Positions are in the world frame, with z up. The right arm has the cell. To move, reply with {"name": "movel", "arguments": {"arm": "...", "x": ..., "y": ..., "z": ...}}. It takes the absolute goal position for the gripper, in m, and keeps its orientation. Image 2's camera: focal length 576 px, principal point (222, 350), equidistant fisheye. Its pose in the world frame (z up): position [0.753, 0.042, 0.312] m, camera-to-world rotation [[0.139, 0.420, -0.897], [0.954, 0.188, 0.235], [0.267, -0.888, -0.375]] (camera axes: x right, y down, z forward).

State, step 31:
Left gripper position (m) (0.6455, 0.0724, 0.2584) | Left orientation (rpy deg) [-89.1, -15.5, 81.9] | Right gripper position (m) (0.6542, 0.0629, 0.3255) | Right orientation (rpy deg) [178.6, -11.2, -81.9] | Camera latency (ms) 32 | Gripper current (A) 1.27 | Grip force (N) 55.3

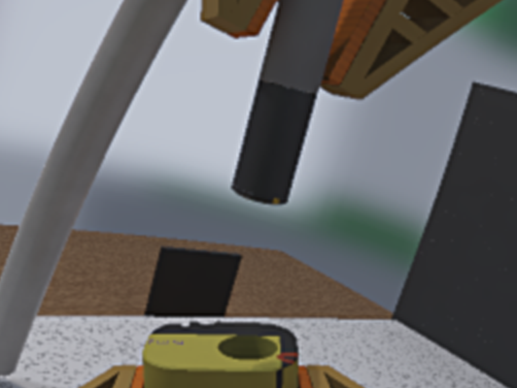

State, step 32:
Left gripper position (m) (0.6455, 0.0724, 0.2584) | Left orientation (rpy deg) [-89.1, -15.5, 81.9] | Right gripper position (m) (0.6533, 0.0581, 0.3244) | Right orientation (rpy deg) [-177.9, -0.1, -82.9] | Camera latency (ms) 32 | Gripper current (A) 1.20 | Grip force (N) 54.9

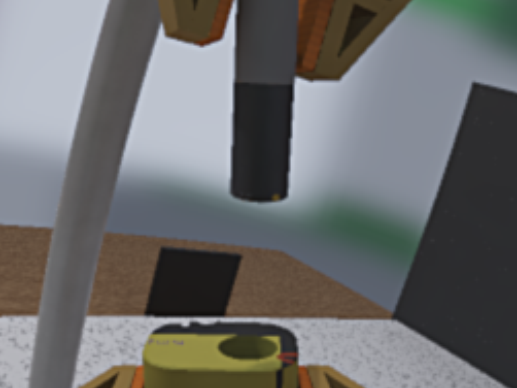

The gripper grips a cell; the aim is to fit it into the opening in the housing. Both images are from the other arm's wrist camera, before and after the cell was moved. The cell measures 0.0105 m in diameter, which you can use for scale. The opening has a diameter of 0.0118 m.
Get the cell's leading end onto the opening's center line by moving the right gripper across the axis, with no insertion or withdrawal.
{"name": "movel", "arguments": {"arm": "right", "x": 0.6538, "y": 0.0565, "z": 0.3239}}

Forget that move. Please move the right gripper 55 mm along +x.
{"name": "movel", "arguments": {"arm": "right", "x": 0.7083, "y": 0.0581, "z": 0.3244}}
